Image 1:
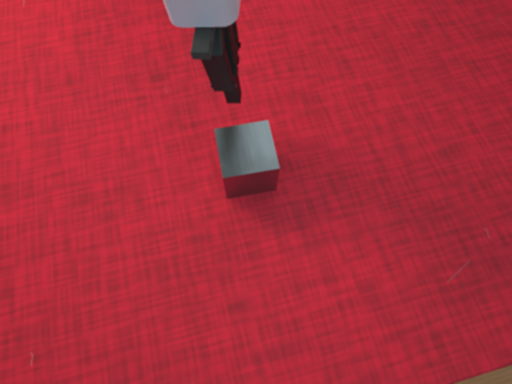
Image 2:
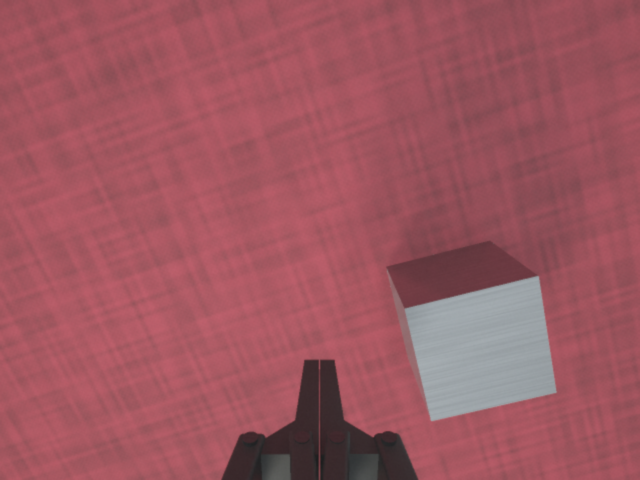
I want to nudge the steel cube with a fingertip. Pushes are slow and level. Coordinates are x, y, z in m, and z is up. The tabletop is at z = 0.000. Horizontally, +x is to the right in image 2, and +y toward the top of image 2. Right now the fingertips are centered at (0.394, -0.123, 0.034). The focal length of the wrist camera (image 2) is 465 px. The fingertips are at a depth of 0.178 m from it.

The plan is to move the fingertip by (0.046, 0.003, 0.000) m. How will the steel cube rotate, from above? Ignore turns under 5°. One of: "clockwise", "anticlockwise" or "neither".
anticlockwise

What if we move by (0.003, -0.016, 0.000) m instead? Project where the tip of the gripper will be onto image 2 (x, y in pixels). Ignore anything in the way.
(326, 410)

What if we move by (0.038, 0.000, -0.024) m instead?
(407, 343)

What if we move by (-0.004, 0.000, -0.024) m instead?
(311, 343)

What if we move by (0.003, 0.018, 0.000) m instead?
(326, 329)
